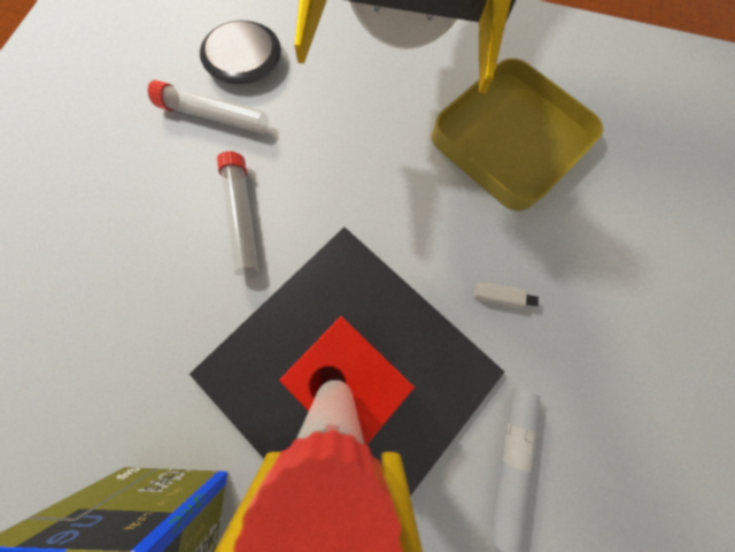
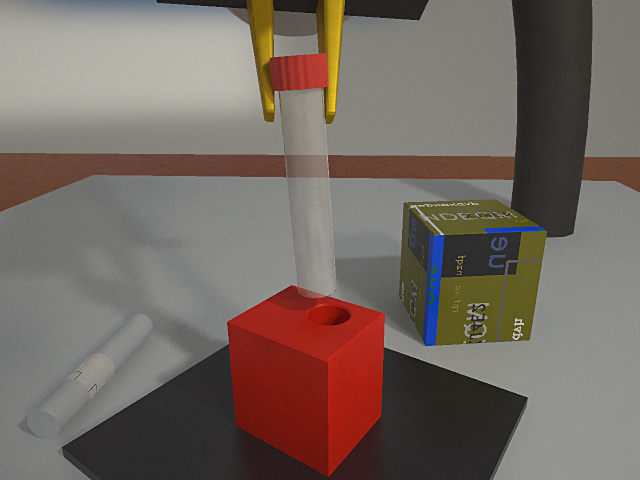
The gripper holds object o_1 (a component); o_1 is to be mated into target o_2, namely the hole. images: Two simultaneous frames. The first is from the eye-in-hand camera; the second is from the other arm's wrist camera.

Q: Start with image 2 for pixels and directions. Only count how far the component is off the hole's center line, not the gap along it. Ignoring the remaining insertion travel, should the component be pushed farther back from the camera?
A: No.
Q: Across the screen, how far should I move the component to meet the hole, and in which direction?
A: 5.4 mm to the right
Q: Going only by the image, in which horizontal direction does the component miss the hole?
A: Leftward
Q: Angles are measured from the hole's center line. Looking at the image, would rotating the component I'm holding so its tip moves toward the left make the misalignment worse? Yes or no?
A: No
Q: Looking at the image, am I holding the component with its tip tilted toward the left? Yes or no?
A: No
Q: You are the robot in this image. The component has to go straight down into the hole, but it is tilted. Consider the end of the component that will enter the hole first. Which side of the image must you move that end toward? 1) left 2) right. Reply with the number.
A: 1
